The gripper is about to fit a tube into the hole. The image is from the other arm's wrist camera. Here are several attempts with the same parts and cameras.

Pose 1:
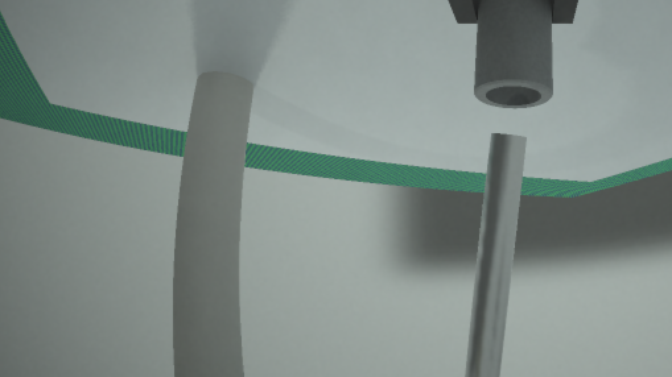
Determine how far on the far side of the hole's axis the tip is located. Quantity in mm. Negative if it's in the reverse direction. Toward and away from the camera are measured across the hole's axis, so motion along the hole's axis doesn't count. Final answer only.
2.7
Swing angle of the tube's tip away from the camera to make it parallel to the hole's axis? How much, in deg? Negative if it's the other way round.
12
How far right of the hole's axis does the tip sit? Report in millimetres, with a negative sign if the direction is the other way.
-0.8
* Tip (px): x=509, y=135
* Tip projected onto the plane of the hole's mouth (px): x=509, y=100
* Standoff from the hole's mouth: 7.6 mm

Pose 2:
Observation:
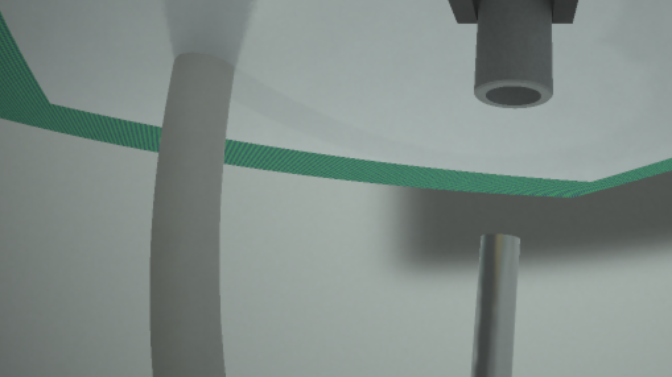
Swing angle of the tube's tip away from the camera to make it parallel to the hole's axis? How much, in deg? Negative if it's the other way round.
-8
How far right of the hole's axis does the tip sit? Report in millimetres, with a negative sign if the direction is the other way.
-2.1
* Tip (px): x=500, y=238
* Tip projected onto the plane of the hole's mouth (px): x=503, y=96
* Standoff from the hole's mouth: 28.7 mm

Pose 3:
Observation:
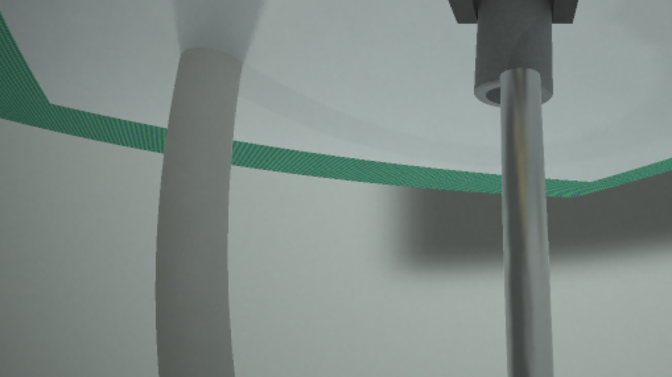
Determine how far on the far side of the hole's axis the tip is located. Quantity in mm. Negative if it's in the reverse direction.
-11.4
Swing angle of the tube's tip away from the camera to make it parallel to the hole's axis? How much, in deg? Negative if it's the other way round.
-3
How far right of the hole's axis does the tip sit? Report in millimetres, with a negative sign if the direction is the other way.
1.2
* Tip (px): x=520, y=76
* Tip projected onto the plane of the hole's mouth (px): x=520, y=74
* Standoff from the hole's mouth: 0.4 mm

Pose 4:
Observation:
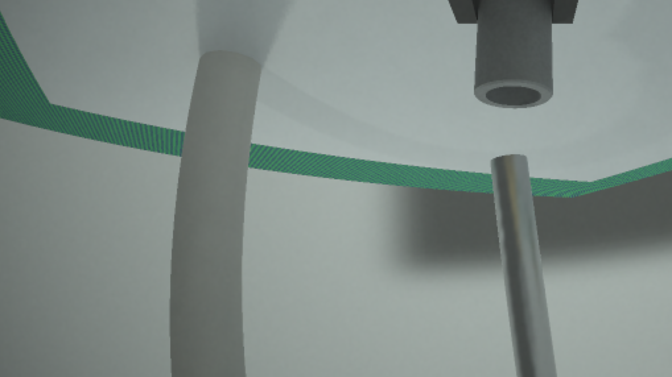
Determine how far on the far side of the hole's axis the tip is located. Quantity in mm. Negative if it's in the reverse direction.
0.8
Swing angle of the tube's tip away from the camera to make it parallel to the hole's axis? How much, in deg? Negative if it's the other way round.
-3
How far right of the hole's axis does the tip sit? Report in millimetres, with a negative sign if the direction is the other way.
-0.8
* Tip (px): x=508, y=159
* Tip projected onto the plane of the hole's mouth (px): x=509, y=97
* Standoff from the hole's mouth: 13.1 mm

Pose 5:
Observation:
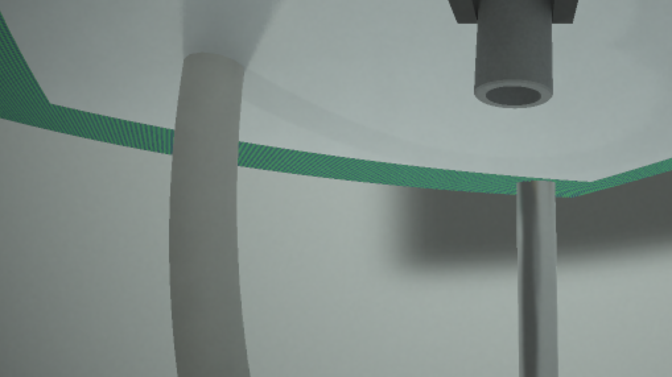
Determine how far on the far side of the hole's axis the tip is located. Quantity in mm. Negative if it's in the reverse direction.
-0.9
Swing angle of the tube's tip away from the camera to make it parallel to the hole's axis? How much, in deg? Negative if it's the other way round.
3
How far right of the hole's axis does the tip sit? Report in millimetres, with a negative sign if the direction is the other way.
4.5
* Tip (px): x=535, y=183
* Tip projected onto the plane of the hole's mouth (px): x=535, y=94
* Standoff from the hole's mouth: 18.1 mm

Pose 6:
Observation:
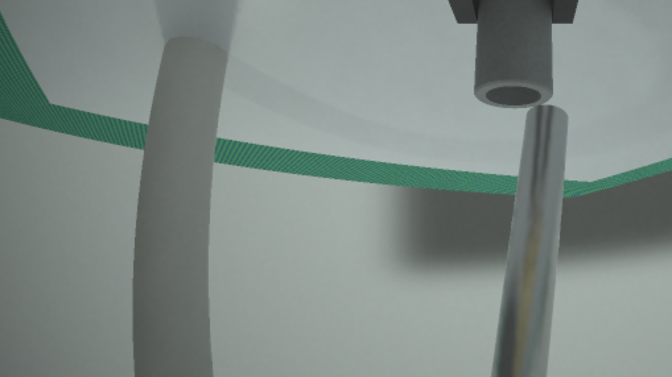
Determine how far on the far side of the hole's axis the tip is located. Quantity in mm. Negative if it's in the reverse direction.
-13.2
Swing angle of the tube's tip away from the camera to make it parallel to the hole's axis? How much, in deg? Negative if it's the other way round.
-19
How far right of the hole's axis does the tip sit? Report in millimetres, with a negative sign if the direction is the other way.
6.4
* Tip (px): x=547, y=117
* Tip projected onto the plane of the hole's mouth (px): x=546, y=70
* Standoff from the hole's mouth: 8.8 mm

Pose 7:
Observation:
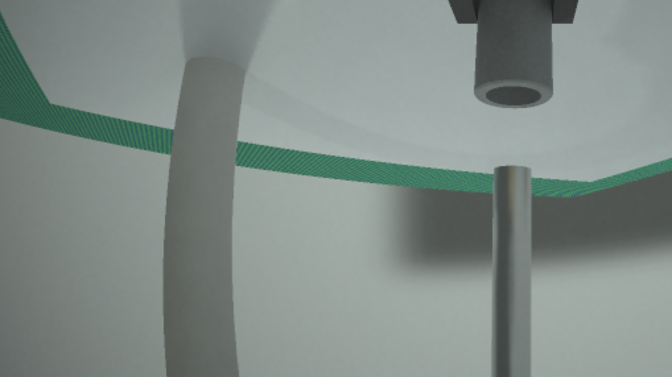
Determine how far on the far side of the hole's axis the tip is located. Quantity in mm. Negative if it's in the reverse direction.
0.0
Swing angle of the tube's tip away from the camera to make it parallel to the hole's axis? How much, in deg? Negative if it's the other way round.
0
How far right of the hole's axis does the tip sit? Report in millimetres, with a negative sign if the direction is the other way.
0.0
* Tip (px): x=512, y=169
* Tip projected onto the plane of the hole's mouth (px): x=513, y=96
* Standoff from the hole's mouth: 15.2 mm

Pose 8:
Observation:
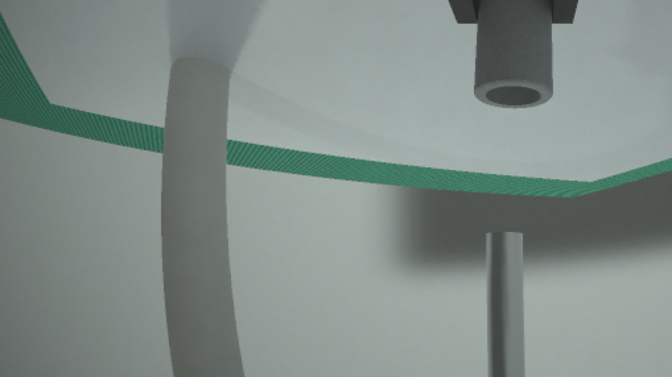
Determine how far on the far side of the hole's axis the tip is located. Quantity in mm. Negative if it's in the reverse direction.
7.2
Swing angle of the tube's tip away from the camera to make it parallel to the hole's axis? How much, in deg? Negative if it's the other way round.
-1
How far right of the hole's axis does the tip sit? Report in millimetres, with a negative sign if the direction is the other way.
-1.5
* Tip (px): x=504, y=233
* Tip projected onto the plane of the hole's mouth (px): x=506, y=107
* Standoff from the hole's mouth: 27.3 mm
